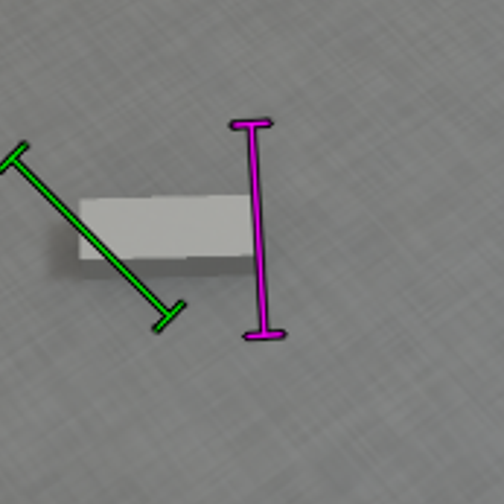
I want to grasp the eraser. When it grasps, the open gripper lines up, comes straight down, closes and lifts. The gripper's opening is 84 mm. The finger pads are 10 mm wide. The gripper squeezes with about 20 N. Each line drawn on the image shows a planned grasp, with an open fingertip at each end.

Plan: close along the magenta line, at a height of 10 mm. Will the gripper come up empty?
No.
